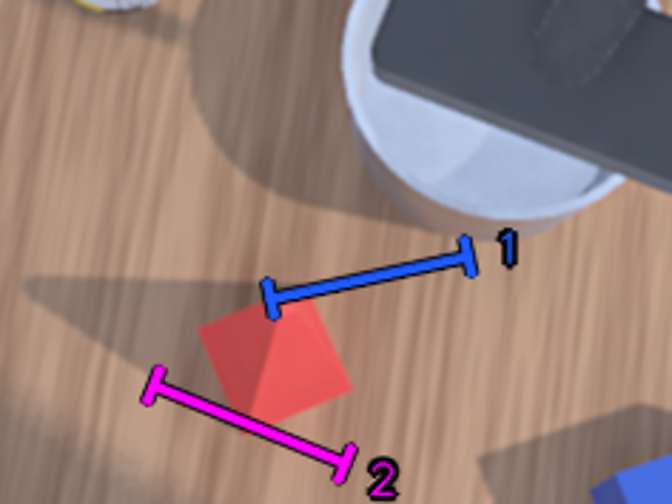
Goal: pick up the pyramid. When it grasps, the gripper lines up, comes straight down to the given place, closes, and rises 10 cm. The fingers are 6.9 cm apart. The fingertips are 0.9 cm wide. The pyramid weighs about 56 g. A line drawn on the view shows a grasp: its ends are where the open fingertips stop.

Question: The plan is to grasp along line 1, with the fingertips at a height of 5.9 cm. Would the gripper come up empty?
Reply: Yes
